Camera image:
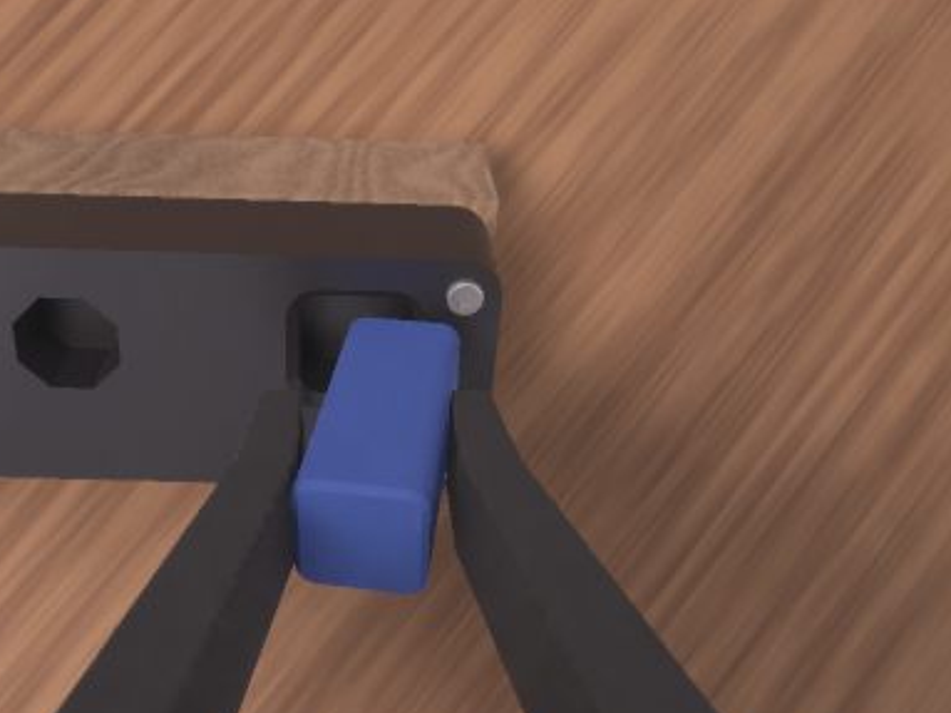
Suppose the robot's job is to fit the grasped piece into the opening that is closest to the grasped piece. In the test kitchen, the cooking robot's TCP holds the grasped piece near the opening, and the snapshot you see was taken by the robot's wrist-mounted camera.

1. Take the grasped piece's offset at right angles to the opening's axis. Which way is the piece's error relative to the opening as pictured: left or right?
Right

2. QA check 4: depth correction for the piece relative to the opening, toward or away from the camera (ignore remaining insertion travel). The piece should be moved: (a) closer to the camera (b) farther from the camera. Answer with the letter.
a

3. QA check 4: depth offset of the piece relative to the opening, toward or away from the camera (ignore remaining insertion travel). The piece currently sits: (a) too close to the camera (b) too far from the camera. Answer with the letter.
b

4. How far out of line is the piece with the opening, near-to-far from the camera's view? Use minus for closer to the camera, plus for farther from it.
+1 mm

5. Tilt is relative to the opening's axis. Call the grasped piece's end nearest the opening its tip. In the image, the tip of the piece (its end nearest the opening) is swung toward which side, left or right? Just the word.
right
